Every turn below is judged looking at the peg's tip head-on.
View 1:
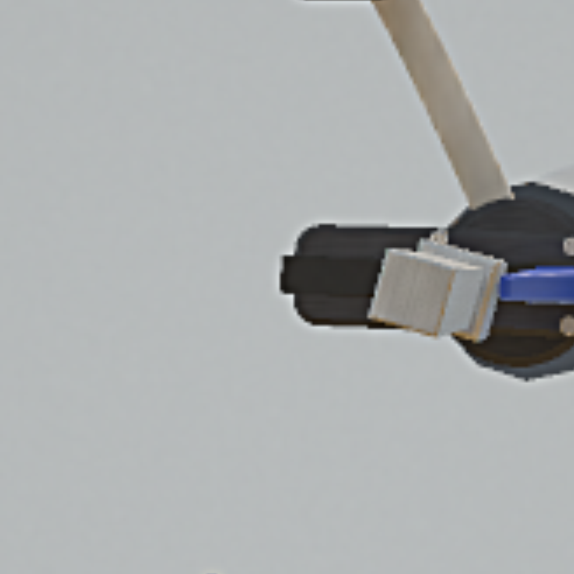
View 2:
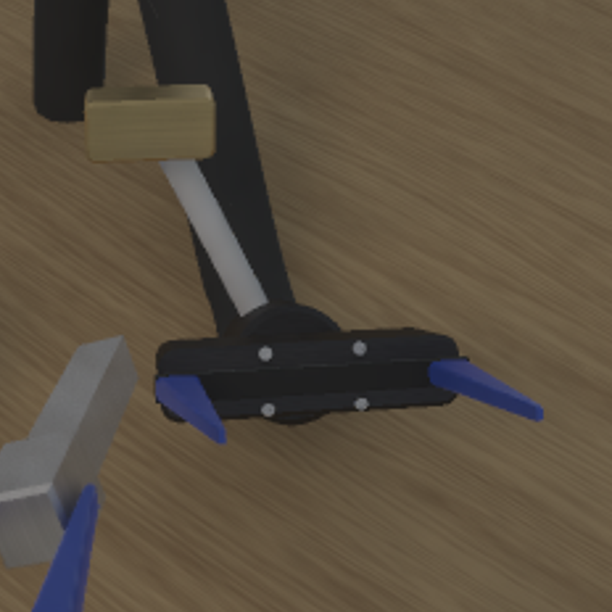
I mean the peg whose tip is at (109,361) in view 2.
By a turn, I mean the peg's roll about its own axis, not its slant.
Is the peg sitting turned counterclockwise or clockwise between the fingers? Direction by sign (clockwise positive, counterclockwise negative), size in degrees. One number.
+14
